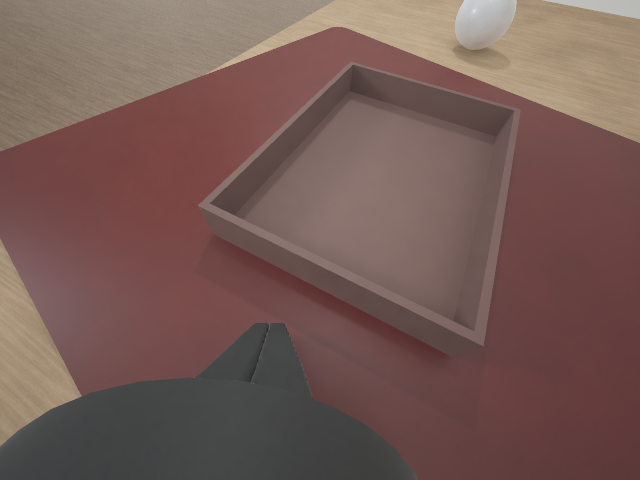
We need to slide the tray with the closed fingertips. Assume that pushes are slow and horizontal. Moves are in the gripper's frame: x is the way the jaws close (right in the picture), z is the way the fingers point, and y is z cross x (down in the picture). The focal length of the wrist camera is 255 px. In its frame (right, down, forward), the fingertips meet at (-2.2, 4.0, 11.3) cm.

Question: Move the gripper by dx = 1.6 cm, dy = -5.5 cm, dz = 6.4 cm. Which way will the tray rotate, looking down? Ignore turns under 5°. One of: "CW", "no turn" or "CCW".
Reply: CW

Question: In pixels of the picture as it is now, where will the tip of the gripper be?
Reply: (308, 192)

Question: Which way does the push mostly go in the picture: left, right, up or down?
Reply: up

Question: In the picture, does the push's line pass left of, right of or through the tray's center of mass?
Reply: Left of it

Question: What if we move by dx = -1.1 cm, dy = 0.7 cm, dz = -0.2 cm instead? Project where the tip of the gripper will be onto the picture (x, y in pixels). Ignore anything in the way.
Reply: (244, 347)

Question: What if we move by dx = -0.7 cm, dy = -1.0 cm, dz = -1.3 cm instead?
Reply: (245, 329)

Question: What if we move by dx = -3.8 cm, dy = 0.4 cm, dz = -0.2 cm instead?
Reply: (180, 343)
